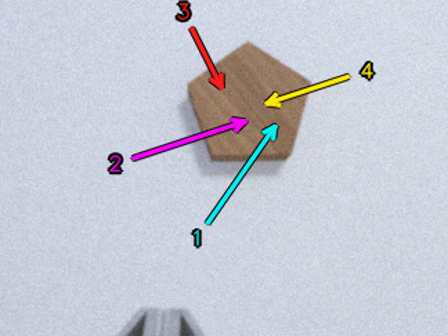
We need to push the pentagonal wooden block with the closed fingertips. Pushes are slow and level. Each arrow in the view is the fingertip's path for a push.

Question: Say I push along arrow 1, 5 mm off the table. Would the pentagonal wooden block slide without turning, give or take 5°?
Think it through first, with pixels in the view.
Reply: The push goes from [207, 222] to [274, 126].
In the view, it goes mostly up.
The center of mass is at [248, 107].
The push's line passes right of the center of mass.
Pushing up, right of the center of mass, turns it counterclockwise.
Answer: No
